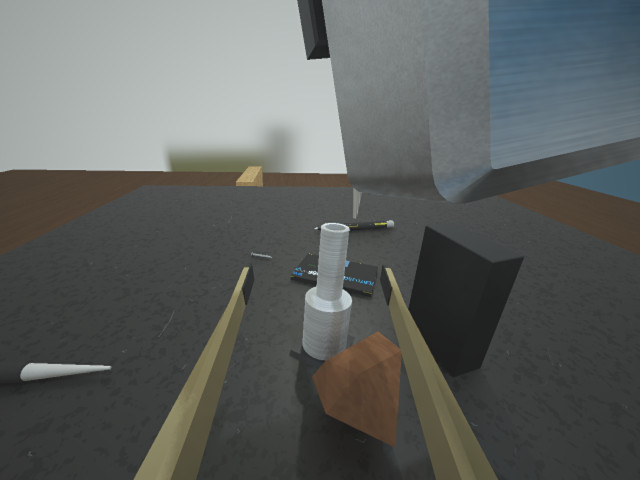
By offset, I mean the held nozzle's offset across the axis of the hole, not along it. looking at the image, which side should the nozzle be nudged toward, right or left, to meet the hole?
left
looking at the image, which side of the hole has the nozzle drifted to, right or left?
right
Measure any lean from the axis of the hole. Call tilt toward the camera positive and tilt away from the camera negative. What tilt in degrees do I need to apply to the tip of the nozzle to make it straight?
+13°
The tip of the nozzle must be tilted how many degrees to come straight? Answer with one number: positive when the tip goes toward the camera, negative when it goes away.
+13°
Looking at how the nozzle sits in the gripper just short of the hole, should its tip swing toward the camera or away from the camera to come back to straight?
Its tip should swing 13° toward the camera.
